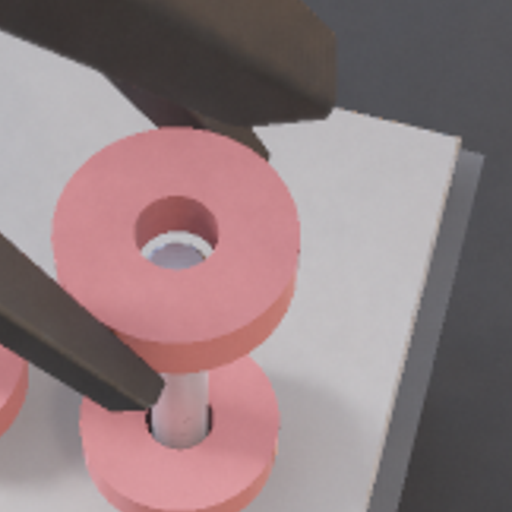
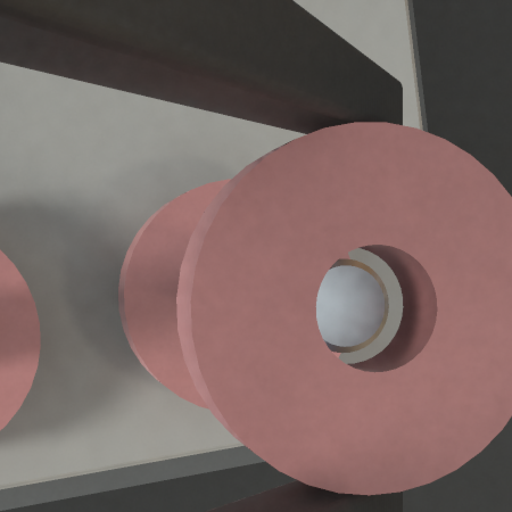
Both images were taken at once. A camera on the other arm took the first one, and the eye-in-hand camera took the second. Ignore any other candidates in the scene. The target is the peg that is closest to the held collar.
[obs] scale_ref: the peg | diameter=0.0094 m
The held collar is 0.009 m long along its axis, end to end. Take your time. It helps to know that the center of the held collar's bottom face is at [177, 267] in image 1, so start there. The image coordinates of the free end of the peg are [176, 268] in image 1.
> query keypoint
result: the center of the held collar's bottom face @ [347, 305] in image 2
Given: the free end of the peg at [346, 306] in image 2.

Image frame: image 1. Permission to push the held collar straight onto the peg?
Yes. It's lined up and straight, so slide it straight on.
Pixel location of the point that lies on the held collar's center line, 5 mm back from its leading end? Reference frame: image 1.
[177, 249]
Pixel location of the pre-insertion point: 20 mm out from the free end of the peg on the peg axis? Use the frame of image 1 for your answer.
[175, 190]
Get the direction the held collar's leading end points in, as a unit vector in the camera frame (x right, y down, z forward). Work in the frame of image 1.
[-0.05, 0.38, 0.92]
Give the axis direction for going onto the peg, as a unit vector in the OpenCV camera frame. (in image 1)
[-0.05, 0.38, 0.92]
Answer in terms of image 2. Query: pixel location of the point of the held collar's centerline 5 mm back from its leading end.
[363, 306]
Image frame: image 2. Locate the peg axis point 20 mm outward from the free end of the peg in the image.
[418, 313]
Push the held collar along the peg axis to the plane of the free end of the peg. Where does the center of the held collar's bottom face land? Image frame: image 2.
[347, 305]
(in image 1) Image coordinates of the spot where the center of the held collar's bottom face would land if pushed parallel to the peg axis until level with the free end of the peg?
[177, 268]
